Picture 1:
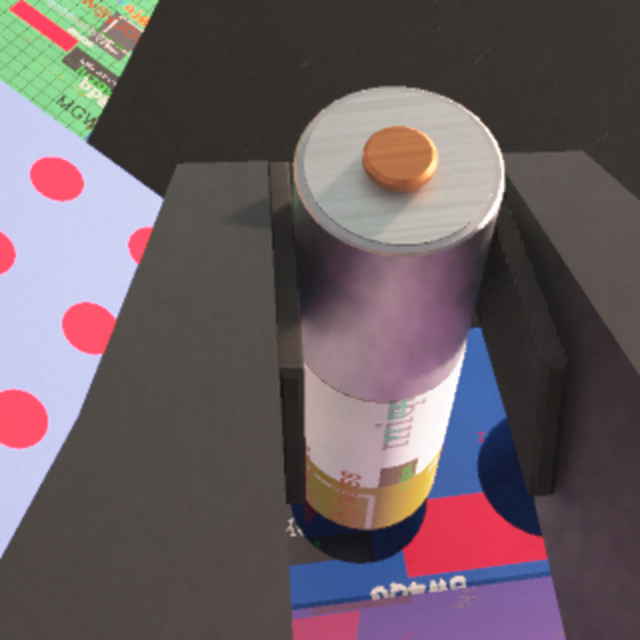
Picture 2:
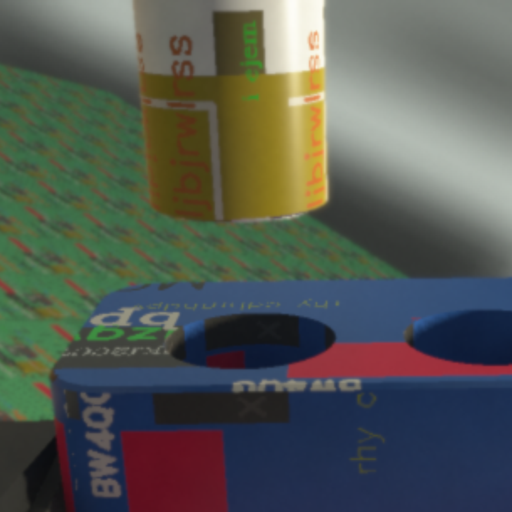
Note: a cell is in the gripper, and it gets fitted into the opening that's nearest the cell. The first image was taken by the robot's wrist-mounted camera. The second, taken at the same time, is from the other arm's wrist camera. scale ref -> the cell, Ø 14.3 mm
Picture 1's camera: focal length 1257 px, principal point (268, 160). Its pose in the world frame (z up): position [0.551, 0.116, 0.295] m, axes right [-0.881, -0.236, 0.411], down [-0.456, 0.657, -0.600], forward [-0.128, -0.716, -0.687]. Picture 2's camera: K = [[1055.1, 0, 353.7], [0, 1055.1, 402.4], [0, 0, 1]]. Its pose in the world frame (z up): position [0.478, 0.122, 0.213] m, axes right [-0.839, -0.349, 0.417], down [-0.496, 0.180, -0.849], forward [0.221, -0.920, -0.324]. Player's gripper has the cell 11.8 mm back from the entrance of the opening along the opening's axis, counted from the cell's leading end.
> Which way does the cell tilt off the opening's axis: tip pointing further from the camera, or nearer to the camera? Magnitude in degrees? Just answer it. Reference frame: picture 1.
0.3° nearer
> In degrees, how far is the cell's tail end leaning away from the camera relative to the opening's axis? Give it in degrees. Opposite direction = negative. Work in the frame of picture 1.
0.3
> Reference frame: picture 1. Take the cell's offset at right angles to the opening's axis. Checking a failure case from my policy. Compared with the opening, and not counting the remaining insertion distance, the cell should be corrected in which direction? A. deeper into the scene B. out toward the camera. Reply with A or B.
A
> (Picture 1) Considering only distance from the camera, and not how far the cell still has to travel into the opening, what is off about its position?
It is too close to the camera
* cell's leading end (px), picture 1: (363, 460)
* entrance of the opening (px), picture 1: (358, 495)
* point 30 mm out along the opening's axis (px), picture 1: (373, 368)
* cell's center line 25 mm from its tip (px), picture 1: (377, 340)
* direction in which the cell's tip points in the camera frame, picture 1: [0.01, 0.59, 0.80]
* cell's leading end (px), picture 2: (239, 205)
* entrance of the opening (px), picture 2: (250, 339)
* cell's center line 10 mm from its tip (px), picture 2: (232, 77)
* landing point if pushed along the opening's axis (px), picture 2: (247, 342)
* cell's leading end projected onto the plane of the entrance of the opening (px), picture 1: (358, 504)
